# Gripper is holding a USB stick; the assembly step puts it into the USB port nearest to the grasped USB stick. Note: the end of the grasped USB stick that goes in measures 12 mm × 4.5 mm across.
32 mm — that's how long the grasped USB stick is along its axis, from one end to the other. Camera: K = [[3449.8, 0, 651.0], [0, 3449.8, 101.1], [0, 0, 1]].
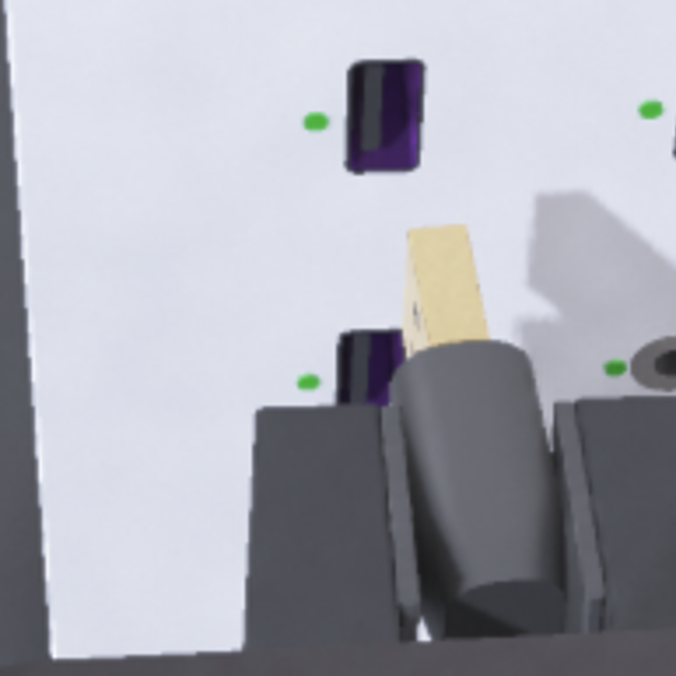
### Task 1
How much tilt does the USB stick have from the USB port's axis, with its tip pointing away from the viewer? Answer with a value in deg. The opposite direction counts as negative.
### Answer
-0.4

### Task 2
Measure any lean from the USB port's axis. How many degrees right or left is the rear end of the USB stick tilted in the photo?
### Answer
3.8° right.

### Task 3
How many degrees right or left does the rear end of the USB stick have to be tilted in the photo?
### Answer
3.8° left.

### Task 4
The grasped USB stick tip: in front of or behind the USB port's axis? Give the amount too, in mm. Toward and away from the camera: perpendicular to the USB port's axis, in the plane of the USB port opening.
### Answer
0.1 mm behind

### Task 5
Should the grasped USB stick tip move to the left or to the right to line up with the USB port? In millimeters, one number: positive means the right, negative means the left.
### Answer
-2.4

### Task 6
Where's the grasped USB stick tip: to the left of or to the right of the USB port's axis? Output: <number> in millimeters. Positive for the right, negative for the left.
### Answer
2.4

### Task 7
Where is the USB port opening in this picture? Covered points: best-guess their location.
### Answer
(384, 117)

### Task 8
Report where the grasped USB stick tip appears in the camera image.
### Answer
(433, 273)

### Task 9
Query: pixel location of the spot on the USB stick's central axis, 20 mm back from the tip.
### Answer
(475, 491)

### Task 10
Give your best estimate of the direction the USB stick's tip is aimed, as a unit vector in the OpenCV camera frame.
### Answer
[-0.19, -0.75, 0.64]

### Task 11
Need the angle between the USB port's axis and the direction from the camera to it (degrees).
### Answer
49.2

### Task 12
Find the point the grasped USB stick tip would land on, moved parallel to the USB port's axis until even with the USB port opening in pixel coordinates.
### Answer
(415, 114)

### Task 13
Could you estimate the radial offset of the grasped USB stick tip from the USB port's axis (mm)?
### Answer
2.5
